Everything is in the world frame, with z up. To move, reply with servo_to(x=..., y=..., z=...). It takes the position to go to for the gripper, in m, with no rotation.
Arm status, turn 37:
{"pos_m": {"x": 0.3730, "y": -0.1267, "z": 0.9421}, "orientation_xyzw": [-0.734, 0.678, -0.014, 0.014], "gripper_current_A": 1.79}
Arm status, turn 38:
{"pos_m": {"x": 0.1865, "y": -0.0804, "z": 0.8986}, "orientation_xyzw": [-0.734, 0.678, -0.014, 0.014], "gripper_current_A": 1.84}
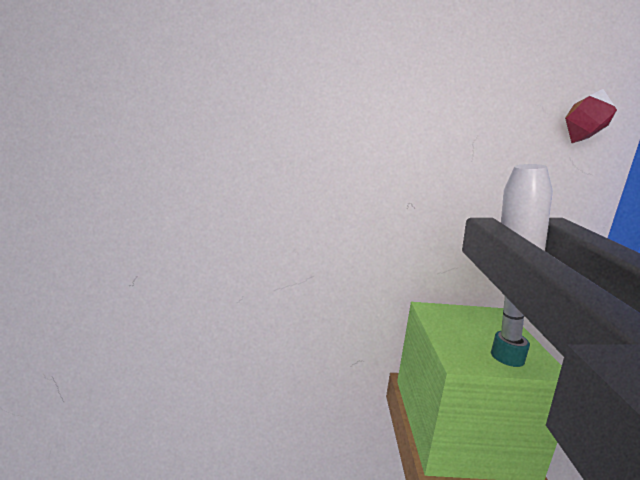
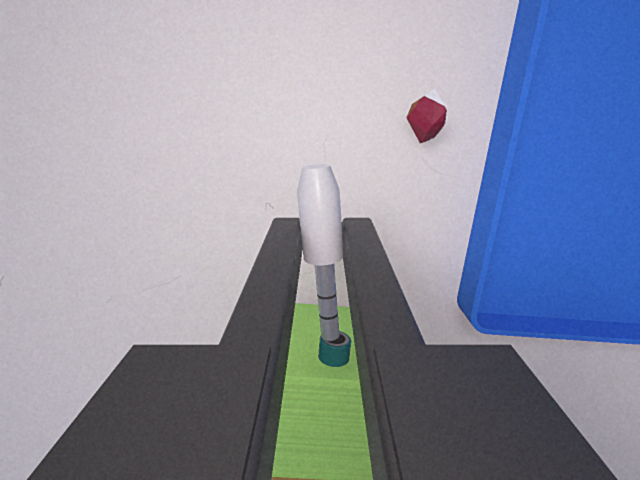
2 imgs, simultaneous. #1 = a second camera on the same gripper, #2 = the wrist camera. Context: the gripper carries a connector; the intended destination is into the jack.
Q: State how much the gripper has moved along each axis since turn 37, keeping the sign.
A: {"x": -0.1865, "y": 0.0463, "z": -0.0435}
